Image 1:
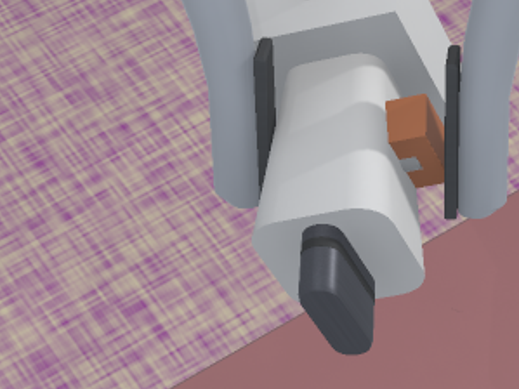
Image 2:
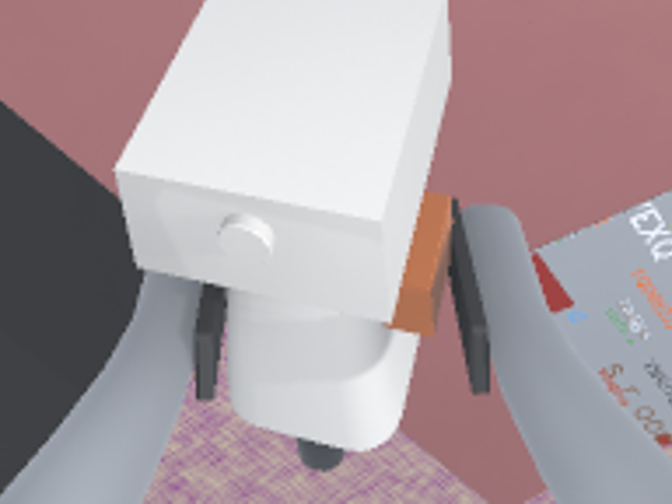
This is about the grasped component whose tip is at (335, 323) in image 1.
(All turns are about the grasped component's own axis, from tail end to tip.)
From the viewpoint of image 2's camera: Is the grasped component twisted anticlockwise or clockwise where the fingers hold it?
Clockwise
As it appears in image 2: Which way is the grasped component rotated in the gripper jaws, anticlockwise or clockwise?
Clockwise
